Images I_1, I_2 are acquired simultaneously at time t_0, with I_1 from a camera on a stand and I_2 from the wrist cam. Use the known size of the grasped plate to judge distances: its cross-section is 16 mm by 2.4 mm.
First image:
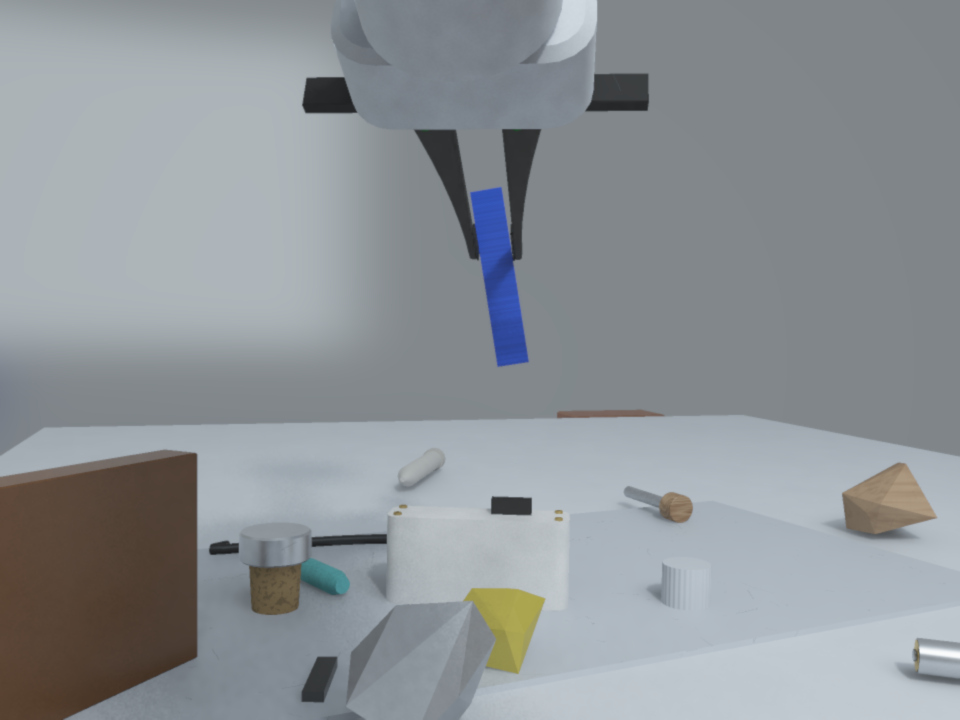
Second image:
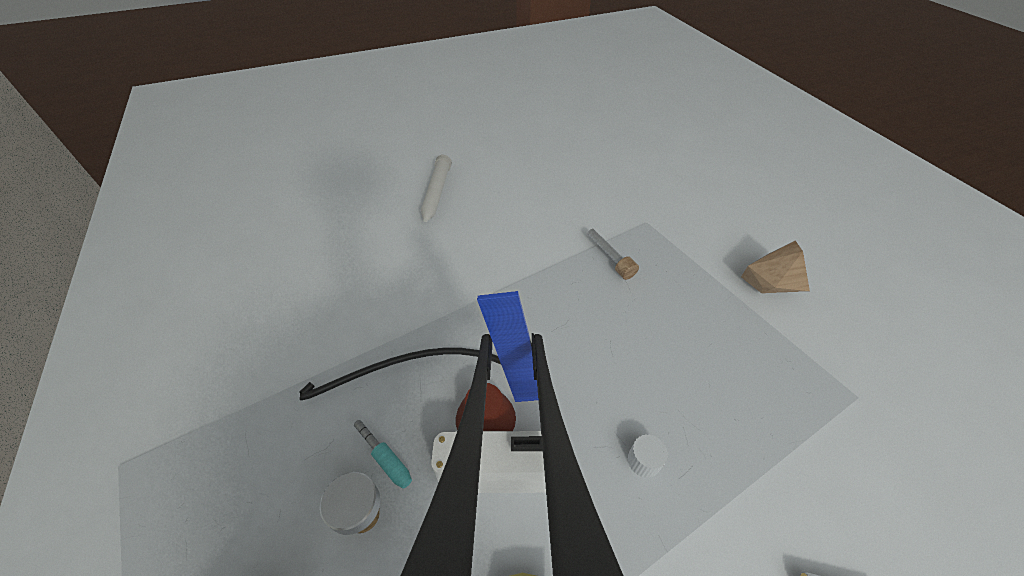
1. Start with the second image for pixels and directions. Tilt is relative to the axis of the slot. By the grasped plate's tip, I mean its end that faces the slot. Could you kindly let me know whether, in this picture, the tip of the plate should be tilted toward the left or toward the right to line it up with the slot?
The tip should be tilted toward the left.
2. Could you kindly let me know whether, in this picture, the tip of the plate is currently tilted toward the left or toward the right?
The tip is tilted toward the right.
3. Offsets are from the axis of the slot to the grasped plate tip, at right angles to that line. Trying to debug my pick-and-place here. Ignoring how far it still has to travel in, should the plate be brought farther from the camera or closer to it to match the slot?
Farther
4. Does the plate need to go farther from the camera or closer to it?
Farther from the camera, by 4.0 mm.
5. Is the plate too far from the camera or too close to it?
Too close to the camera, by 4.0 mm.
